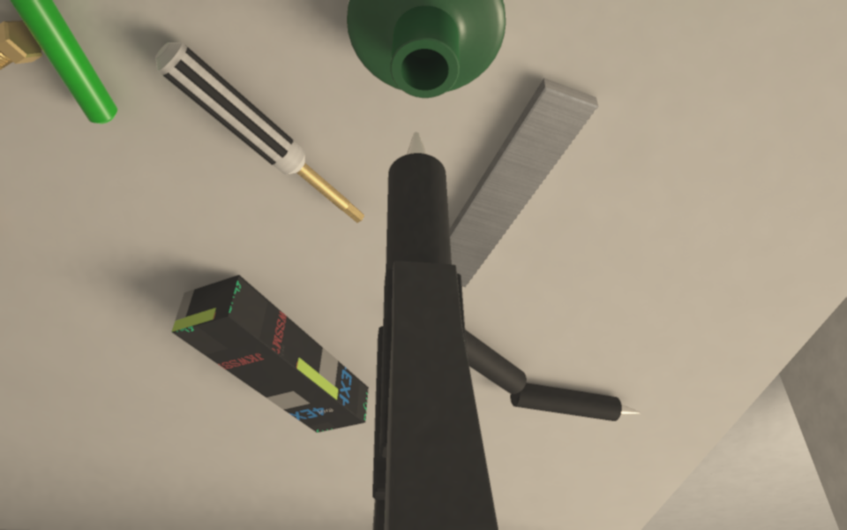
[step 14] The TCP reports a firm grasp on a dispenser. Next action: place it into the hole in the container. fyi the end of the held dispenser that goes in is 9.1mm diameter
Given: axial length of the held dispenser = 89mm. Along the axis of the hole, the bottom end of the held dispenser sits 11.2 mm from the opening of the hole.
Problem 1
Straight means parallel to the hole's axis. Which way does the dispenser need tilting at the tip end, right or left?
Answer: Right

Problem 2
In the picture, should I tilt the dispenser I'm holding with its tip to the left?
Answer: No

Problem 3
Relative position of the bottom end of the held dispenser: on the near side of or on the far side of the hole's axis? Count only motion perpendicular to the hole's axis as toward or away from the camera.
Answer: Far side

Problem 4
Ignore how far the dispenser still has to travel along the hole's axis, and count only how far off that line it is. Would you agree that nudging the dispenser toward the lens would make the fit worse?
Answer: No

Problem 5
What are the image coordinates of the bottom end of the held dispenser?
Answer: (416, 134)

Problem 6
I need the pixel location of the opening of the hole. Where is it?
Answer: (424, 70)

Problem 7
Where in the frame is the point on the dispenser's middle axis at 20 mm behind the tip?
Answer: (417, 180)

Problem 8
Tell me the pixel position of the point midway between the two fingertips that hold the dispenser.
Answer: (416, 307)

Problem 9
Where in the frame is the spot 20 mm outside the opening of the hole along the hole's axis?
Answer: (423, 113)

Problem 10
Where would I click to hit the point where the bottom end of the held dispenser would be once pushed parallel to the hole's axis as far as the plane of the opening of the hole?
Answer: (417, 110)
